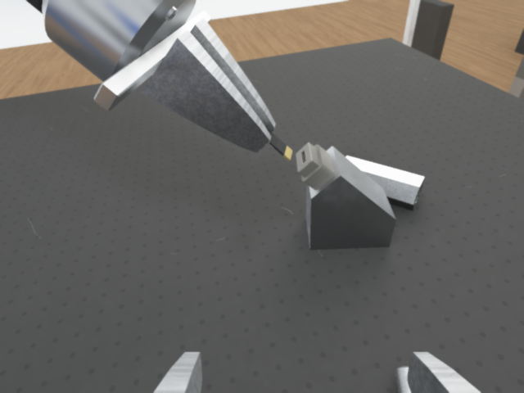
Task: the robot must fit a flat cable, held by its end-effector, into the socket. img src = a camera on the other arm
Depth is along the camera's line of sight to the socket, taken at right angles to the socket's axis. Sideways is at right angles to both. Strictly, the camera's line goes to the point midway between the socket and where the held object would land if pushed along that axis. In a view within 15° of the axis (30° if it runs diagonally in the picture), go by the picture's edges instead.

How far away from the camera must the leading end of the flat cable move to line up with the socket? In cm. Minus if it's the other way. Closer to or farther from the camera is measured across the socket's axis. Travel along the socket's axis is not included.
-0.4
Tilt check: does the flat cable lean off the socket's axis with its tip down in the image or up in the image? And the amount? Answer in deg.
down, 4°
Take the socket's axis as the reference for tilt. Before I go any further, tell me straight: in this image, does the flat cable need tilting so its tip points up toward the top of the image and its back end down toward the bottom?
Yes
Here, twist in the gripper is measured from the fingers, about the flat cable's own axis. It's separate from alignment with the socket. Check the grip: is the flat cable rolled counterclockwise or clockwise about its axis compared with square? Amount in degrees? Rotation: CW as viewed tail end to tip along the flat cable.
Unclear from this view: probably between 22° clockwise and 6° counterclockwise. A closer look or another angle would help.
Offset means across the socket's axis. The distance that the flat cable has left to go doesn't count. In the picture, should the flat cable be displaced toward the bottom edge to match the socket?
No
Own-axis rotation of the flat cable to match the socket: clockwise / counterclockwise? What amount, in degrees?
Can't tell exactly from this view: probably between 6° clockwise and 22° counterclockwise. I'd look again from closer, or from another side.
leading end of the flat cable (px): [290, 155]
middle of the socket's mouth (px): [303, 156]
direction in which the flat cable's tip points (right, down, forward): [0.73, 0.59, 0.33]
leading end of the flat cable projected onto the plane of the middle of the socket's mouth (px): [296, 160]
